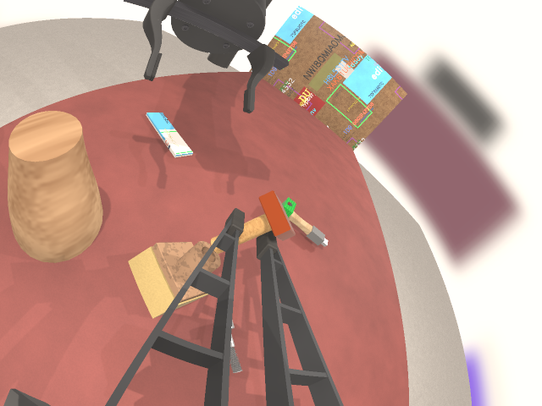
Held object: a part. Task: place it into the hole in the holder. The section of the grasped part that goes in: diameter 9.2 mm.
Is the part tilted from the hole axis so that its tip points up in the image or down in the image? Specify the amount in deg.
Up, 14 deg
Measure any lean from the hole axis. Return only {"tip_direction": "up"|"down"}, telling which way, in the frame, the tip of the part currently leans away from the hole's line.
{"tip_direction": "up"}
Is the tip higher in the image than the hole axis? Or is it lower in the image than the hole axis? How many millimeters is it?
Higher, 2 mm
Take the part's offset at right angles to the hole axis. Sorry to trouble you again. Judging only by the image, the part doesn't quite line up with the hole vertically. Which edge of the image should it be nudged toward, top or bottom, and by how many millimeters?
Bottom, 2 mm
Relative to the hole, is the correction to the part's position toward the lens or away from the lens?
Toward the lens
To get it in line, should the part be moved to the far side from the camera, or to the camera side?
To the camera side, 2 mm.
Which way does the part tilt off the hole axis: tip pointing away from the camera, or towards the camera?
Towards
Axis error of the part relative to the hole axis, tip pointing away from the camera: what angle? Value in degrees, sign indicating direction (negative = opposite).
-7
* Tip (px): [213, 246]
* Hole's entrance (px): [208, 254]
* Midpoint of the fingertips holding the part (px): [250, 226]
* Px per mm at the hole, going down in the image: 1.9
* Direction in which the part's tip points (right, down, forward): [-0.90, 0.42, 0.10]
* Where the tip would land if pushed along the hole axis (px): [208, 250]
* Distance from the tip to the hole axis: 3 mm
